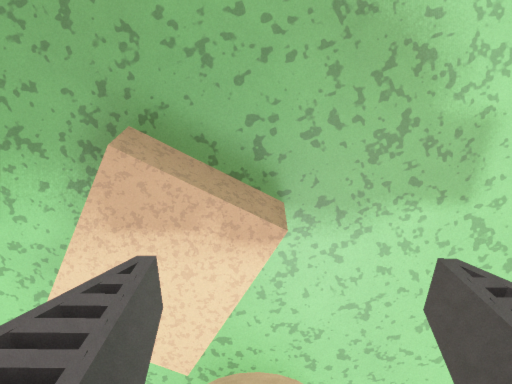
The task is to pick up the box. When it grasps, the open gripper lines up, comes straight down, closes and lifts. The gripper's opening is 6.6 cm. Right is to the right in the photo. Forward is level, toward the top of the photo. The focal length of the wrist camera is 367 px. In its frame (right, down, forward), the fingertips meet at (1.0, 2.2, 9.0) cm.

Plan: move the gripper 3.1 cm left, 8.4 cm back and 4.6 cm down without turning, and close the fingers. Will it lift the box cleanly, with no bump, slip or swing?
No
